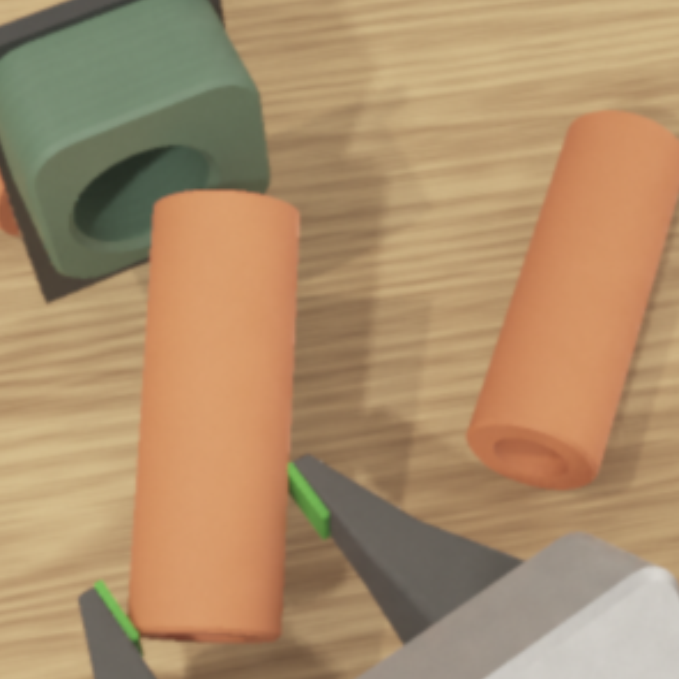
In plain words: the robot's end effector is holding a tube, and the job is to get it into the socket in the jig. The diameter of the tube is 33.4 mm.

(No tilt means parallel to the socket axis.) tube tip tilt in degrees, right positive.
29.1
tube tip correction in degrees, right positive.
-29.1
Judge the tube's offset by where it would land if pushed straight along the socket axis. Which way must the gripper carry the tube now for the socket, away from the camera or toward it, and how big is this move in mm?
Toward the camera, 3 mm.
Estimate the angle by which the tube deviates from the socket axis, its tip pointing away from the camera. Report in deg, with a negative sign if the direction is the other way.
-13.1
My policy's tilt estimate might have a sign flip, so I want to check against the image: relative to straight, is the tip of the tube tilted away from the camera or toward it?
The tip is tilted toward the camera.
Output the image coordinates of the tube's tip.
x=226, y=213
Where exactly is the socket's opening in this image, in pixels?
x=145, y=200
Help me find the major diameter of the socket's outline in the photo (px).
146 px
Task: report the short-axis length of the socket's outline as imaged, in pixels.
81 px
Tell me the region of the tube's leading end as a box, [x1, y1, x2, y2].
[154, 190, 298, 233]
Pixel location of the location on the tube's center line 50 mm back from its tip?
x=215, y=427
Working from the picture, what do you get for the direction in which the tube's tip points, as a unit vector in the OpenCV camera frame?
[0.03, -0.96, 0.28]
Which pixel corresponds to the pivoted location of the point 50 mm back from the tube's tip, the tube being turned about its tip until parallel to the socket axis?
x=318, y=386
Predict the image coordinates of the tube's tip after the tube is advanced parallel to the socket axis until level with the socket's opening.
x=207, y=176
